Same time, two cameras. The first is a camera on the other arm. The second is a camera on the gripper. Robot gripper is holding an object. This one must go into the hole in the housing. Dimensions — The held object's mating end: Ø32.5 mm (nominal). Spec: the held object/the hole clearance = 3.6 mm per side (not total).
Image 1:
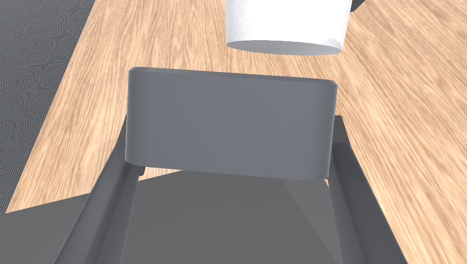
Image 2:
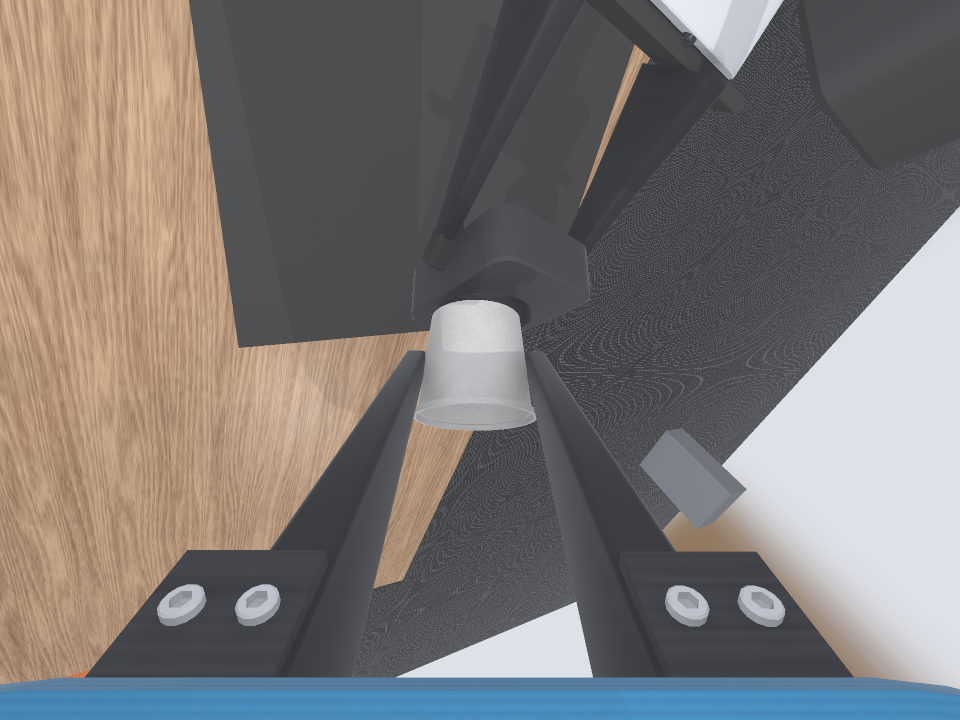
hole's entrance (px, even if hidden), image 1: [241, 79]
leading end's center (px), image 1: [283, 48]
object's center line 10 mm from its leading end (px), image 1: [286, 12]
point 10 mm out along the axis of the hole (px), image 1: [243, 46]
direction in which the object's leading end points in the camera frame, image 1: [-0.07, 0.99, 0.11]
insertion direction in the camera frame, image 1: [-0.07, 0.99, 0.11]
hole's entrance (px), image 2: [484, 316]
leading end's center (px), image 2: [475, 320]
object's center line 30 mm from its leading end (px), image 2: [475, 398]
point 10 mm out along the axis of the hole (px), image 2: [484, 338]
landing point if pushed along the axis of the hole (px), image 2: [476, 299]
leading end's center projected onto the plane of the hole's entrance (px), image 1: [280, 80]
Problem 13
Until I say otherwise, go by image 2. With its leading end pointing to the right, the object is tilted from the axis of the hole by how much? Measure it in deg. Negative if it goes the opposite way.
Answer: 0
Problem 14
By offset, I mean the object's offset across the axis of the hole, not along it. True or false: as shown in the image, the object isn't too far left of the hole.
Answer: False
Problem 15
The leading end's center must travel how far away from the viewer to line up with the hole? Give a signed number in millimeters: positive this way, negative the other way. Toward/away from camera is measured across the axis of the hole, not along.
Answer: 14.8
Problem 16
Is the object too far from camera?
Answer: No
